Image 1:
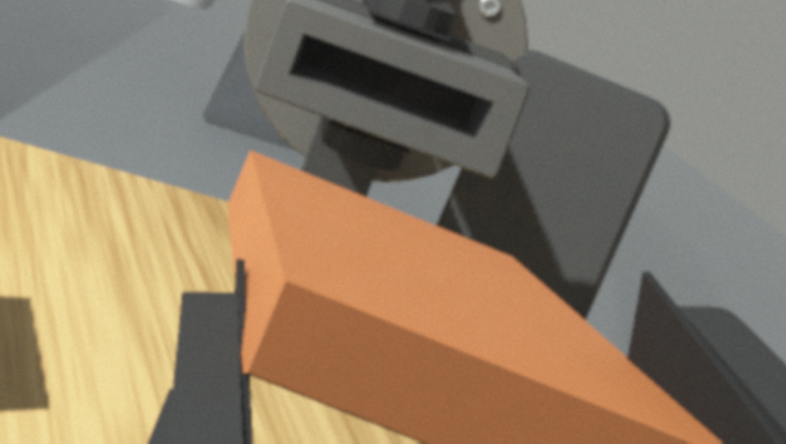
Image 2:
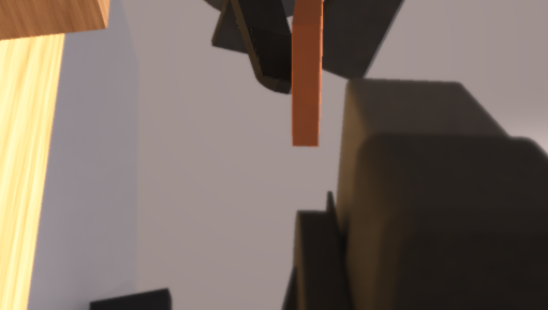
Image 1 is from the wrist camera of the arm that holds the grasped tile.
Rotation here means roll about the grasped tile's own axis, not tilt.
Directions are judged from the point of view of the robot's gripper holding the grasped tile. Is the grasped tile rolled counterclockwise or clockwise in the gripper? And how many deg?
clockwise, 20°
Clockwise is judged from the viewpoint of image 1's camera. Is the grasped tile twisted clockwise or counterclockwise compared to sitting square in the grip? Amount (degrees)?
clockwise, 20°
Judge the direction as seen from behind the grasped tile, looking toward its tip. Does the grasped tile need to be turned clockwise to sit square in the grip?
no
